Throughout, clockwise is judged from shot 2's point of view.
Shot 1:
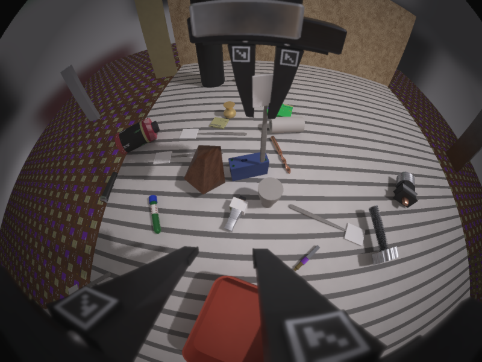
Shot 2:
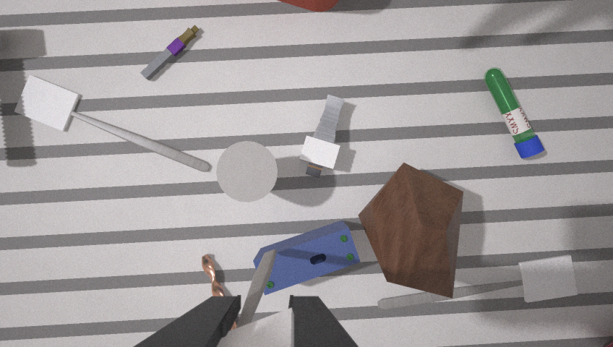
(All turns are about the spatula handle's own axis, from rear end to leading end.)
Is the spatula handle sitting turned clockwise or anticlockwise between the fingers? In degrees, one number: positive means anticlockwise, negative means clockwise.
+19
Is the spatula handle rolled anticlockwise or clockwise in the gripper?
anticlockwise
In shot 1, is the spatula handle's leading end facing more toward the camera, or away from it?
away
